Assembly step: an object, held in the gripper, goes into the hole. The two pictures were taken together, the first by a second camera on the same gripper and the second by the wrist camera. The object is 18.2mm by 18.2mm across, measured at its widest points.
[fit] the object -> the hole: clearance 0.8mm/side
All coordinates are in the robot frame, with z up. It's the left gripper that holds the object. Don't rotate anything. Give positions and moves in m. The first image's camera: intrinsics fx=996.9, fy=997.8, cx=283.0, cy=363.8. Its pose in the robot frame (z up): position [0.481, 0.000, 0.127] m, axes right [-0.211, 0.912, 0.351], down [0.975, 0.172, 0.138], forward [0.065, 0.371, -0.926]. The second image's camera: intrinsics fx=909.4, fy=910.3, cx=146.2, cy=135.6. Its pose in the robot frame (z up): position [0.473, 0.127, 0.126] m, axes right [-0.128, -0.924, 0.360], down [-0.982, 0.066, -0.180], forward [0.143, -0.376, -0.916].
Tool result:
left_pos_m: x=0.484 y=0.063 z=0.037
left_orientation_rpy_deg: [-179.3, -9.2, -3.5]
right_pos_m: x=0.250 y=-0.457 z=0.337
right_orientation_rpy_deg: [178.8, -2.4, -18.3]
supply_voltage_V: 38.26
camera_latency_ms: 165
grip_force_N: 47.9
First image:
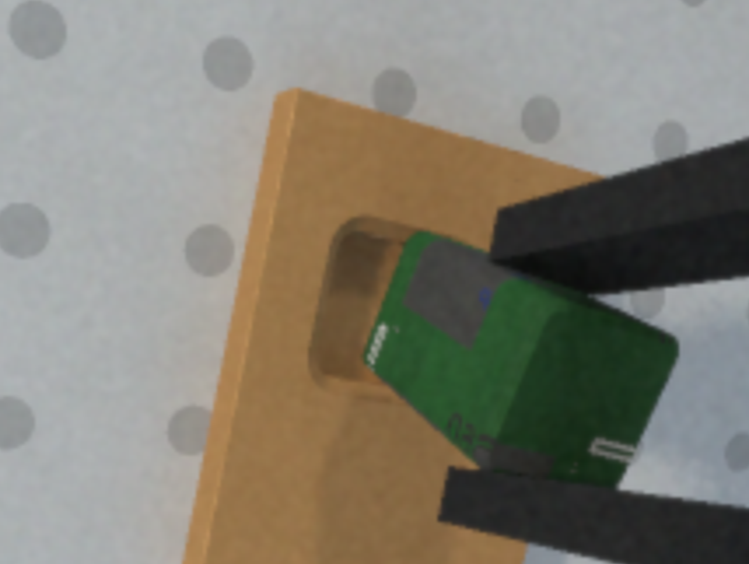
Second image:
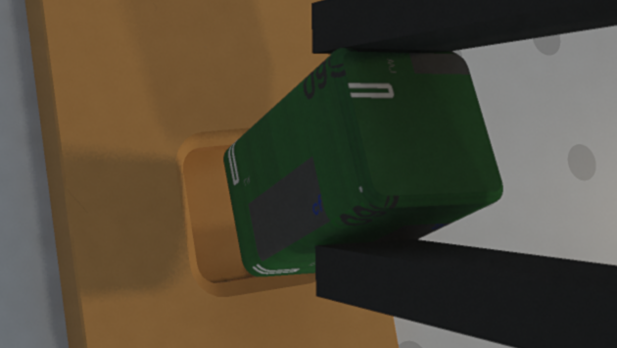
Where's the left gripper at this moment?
x=0.484 y=0.063 z=0.037

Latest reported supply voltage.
38.26 V

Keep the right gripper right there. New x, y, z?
x=0.250 y=-0.457 z=0.337

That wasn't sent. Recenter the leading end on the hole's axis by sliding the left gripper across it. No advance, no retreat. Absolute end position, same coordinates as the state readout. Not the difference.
x=0.485 y=0.062 z=0.037
